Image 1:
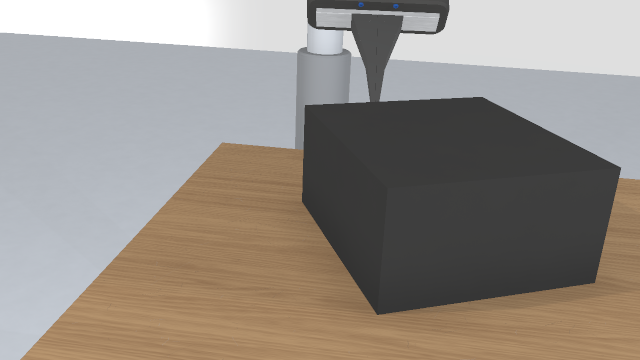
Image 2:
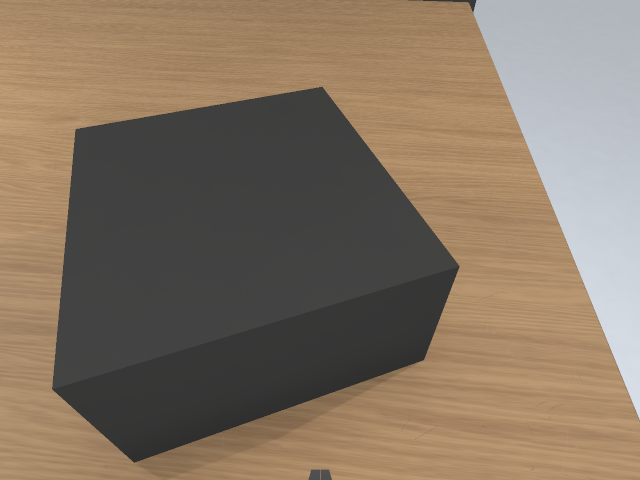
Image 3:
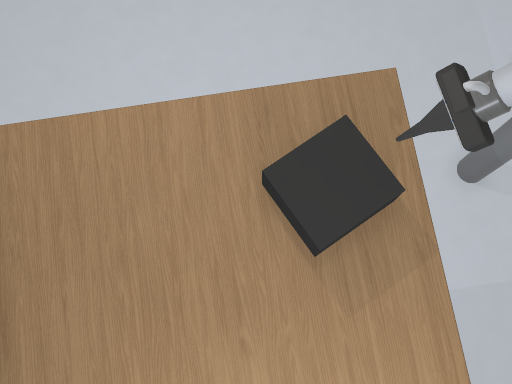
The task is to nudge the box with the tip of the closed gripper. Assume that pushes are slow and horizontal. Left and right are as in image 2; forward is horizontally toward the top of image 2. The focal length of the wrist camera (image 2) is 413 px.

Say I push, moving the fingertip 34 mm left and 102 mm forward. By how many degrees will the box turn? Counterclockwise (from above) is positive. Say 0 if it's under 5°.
0
